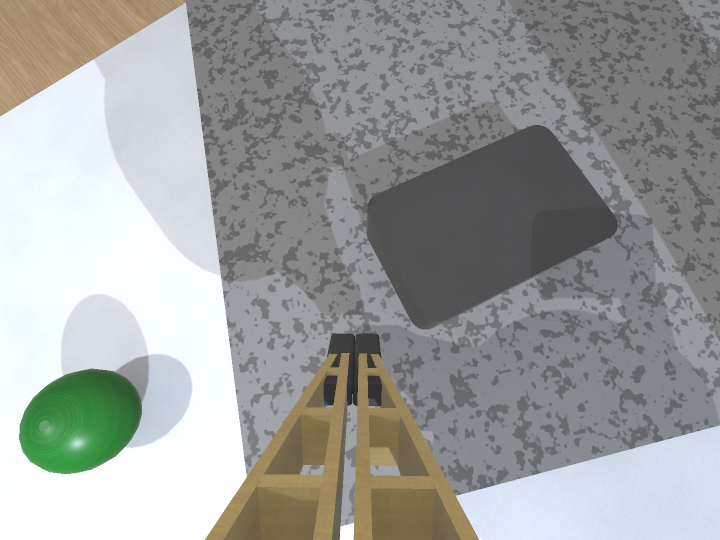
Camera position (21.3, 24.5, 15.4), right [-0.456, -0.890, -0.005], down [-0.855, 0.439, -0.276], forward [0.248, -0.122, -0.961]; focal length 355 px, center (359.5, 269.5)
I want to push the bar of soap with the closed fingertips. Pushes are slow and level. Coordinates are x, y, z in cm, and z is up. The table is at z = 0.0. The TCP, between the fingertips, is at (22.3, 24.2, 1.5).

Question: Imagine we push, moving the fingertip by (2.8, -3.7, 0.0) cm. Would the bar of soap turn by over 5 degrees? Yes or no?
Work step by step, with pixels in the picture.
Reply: The push goes from (355, 342) to (403, 241).
In the picture, it goes mostly up.
The center of mass is at (480, 227).
The push's line passes left of the center of mass.
Pushing up, left of the center of mass, turns it clockwise.
Answer: Yes

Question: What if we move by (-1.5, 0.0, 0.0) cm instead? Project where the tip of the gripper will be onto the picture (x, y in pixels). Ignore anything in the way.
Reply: (373, 378)

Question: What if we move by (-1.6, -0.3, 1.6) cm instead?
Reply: (383, 379)
